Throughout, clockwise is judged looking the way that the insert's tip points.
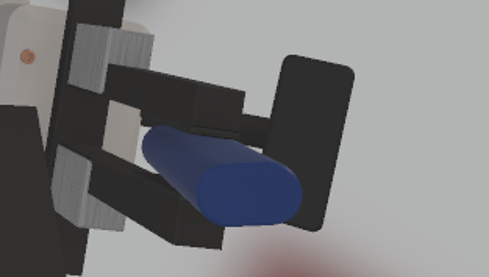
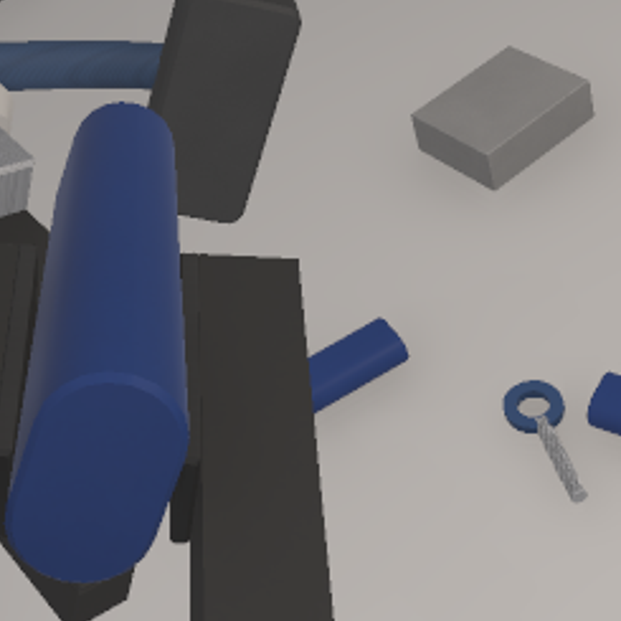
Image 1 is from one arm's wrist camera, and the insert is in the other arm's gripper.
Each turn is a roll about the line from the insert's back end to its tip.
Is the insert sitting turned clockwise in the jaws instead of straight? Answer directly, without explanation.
yes

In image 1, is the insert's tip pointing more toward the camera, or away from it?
toward

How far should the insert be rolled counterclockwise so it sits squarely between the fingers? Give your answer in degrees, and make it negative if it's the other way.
13.5
